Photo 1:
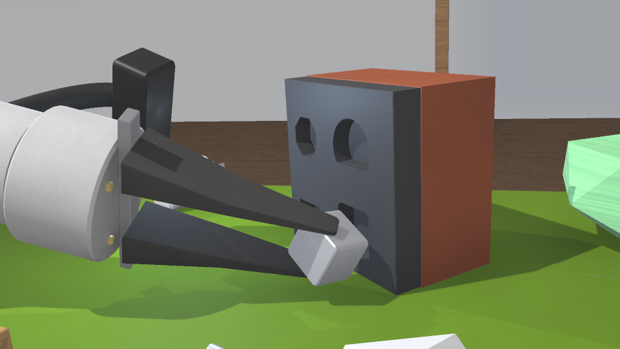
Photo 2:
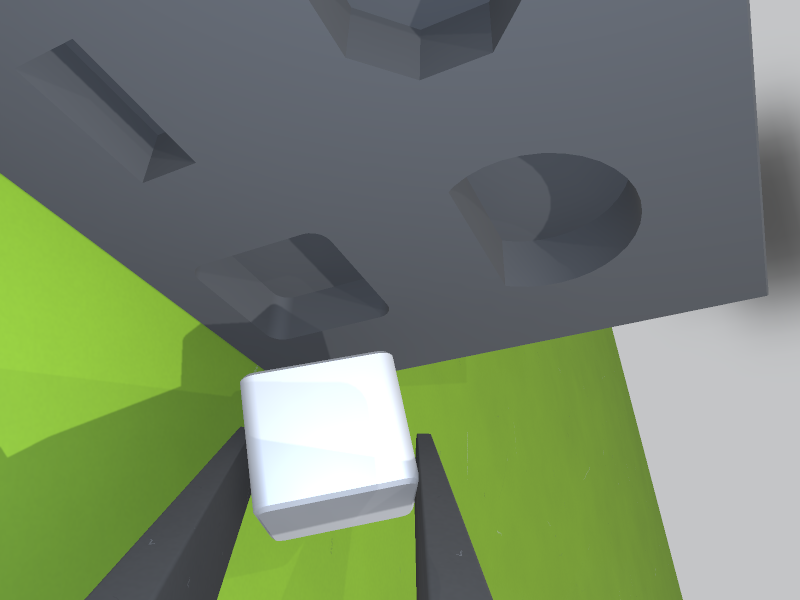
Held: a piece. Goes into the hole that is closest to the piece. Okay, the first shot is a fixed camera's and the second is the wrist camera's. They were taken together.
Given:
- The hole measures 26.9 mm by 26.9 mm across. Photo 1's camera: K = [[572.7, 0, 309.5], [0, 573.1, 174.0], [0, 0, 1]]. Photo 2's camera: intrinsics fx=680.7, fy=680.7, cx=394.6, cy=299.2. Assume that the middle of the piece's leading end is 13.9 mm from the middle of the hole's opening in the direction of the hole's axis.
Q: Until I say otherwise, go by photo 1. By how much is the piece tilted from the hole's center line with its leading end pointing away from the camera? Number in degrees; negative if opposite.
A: 14
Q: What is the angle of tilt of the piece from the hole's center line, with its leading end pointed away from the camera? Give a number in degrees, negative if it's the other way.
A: 14
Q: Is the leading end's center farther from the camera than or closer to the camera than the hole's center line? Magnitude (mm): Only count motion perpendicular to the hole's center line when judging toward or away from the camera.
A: Closer, 10.2 mm
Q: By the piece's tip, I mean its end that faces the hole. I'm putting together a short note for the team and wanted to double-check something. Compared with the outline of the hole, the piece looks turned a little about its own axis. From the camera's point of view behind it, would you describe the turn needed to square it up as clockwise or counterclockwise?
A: Counterclockwise
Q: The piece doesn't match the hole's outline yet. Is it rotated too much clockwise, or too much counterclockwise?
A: It's rotated too much clockwise.
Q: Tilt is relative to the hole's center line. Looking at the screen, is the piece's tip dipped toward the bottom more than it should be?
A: Yes
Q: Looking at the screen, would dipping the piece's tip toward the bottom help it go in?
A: No
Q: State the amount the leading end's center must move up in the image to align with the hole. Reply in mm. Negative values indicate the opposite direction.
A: 4.9
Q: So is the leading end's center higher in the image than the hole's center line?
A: No
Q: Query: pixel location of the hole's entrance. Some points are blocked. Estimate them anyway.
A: x=353, y=231
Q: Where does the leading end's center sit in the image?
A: x=343, y=244
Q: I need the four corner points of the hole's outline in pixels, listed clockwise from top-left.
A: x=337, y=201, x=368, y=213, x=369, y=263, x=339, y=247
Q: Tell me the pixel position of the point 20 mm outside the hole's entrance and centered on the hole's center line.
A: x=321, y=240
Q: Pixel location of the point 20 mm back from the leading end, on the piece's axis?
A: x=314, y=249
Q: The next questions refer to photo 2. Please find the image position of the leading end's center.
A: x=320, y=388
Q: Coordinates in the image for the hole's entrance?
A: x=295, y=292
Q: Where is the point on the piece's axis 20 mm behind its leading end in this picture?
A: x=338, y=499
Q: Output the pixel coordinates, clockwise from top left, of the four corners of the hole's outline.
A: x=186, y=269, x=320, y=228, x=395, y=313, x=275, y=342
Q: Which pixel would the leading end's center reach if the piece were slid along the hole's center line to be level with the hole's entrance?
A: x=327, y=323
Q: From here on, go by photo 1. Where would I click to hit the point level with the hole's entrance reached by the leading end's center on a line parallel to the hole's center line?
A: x=366, y=237
